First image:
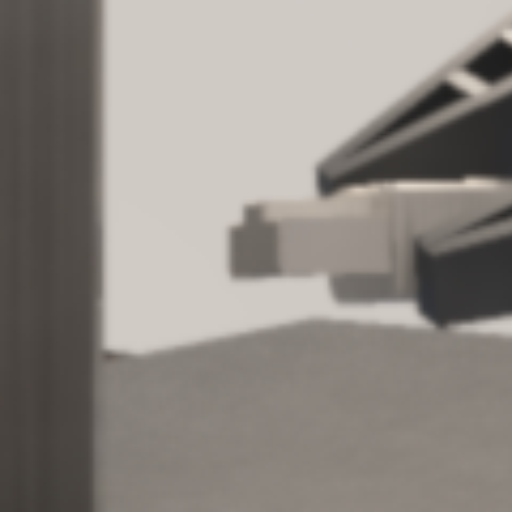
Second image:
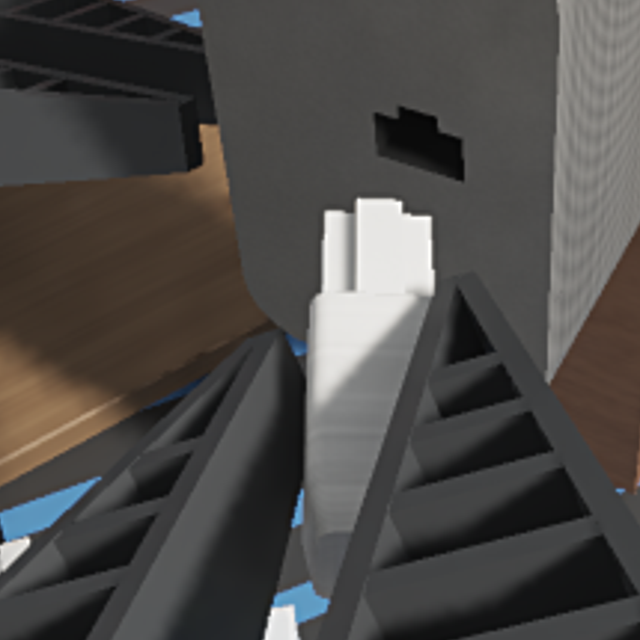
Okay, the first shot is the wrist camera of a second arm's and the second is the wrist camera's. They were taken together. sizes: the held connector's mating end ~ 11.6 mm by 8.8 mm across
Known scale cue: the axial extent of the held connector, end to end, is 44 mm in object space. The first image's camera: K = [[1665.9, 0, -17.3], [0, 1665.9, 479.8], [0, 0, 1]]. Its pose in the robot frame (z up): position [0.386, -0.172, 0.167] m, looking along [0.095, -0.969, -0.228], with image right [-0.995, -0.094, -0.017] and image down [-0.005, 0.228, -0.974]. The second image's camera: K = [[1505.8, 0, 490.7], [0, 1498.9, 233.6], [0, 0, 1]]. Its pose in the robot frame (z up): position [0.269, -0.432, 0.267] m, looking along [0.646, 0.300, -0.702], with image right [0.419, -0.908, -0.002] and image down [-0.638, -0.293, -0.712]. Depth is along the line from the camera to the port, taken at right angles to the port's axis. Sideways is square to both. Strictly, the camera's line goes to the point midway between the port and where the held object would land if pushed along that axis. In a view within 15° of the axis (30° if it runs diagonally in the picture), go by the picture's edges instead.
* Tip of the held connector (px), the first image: (253, 249)
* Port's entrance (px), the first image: (101, 273)
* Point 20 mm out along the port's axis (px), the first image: (276, 272)
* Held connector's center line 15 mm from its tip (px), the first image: (361, 246)
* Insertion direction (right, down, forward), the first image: [-1.00, -0.01, 0.09]
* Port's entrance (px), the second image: (418, 147)
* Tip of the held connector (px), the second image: (375, 233)
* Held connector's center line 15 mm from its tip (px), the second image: (377, 333)
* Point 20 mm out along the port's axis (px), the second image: (339, 252)
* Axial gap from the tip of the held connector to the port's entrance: 17.6 mm
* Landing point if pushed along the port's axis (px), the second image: (444, 140)
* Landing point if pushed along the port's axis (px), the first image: (102, 250)
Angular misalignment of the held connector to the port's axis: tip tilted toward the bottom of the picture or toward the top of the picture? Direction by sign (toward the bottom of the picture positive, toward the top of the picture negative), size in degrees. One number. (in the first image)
+1
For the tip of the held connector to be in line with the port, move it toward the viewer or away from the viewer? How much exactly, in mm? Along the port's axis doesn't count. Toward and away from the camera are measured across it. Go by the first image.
3.2 mm toward
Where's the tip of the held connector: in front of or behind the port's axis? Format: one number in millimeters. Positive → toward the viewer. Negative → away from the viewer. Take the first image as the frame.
-3.2
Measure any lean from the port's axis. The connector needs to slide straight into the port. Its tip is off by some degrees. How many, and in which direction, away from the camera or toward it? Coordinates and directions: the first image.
28 degrees, toward the camera.
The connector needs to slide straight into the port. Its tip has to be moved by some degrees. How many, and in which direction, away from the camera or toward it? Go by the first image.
28 degrees, away from the camera.
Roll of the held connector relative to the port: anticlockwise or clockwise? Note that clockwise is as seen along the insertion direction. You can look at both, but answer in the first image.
Clockwise
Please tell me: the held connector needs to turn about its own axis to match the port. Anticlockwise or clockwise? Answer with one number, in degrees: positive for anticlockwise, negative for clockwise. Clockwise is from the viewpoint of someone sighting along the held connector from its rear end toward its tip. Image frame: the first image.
+8
